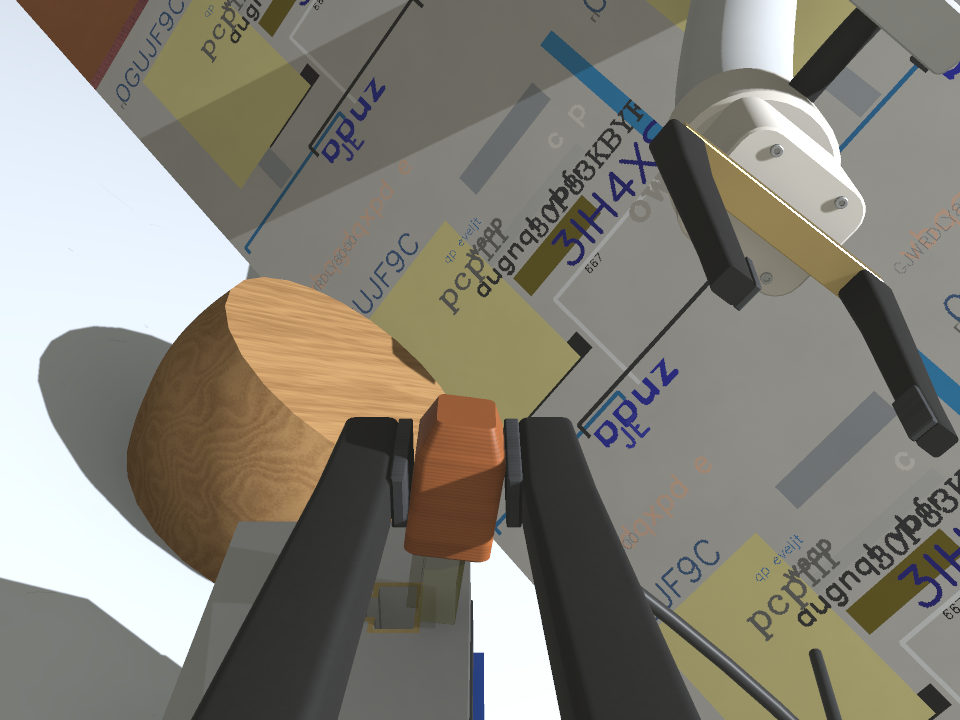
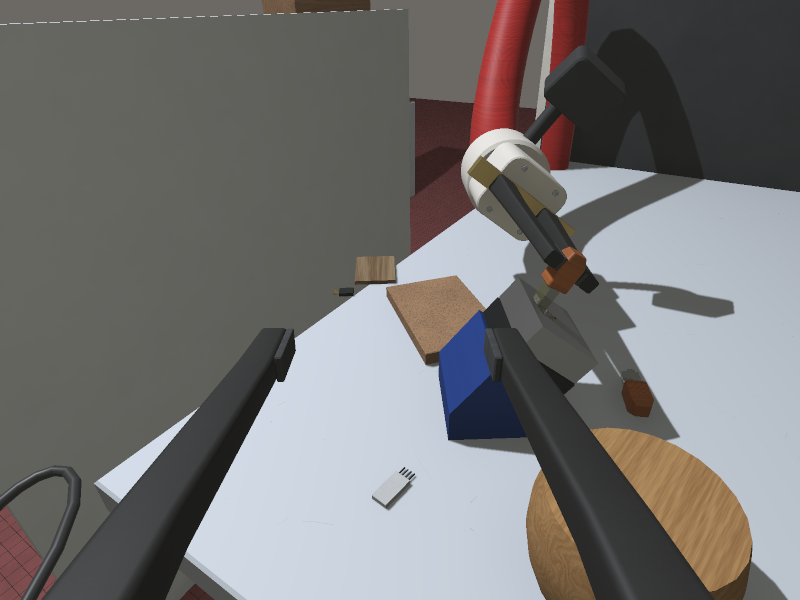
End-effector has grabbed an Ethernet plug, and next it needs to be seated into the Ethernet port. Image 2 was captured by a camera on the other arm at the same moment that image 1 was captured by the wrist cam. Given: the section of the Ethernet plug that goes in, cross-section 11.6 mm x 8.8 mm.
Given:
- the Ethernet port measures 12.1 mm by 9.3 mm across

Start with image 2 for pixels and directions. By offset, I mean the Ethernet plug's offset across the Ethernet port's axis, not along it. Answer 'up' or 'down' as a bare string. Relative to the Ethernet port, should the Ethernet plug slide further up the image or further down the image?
down

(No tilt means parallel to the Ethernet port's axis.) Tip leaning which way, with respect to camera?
Away from the camera.

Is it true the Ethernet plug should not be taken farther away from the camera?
No

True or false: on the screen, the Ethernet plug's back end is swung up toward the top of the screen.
True

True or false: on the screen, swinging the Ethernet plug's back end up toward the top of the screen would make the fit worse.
True
